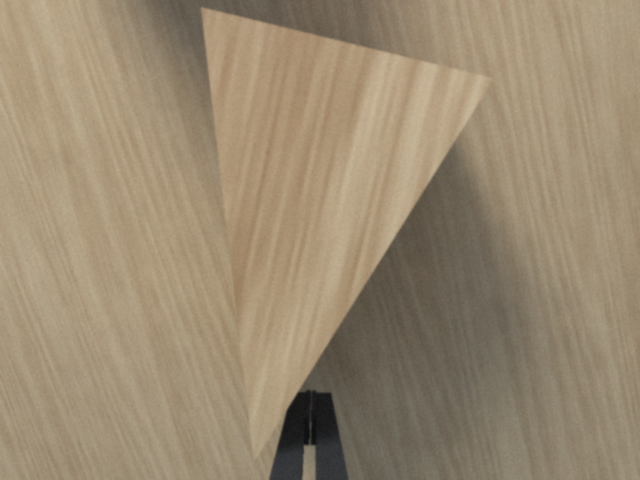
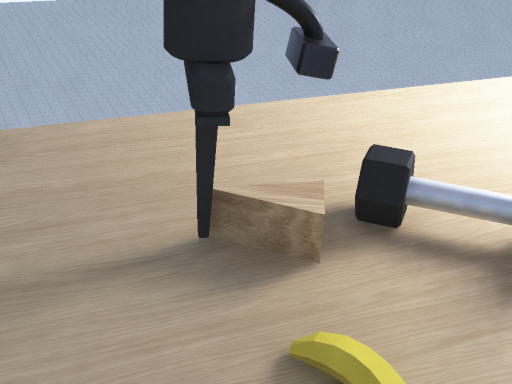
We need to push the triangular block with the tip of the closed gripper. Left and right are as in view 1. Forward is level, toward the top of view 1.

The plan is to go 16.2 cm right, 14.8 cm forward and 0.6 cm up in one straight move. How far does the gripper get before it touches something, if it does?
All the way
